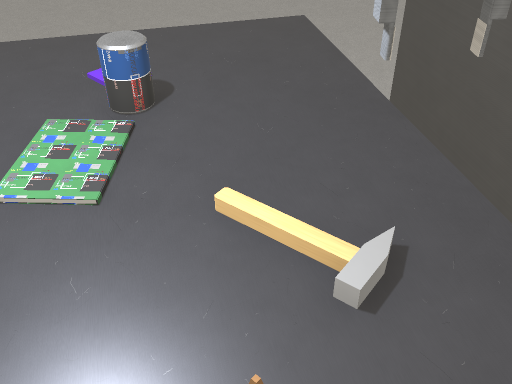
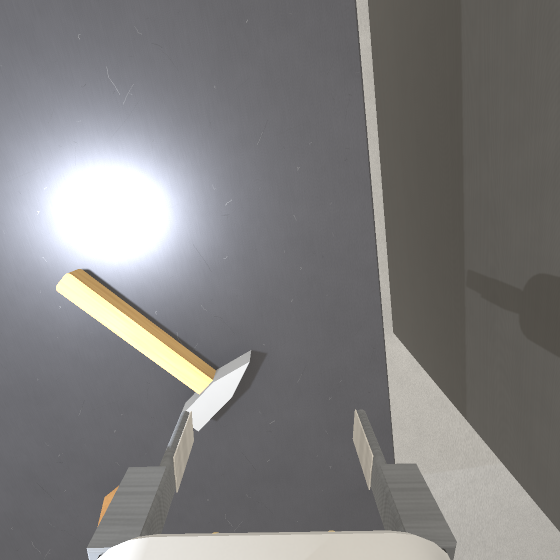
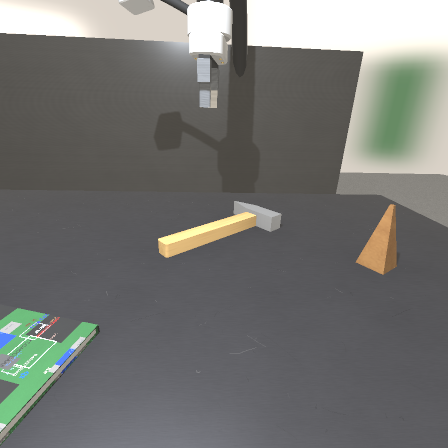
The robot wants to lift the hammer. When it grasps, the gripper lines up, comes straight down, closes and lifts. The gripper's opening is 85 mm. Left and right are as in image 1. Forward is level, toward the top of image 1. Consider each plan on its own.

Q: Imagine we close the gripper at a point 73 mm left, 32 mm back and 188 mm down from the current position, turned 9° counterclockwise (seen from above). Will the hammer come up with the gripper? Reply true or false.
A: false

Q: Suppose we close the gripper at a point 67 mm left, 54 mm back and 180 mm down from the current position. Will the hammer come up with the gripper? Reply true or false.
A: false

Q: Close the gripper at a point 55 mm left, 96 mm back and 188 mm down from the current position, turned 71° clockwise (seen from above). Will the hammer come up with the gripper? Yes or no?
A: Yes

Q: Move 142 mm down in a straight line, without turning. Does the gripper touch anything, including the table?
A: No
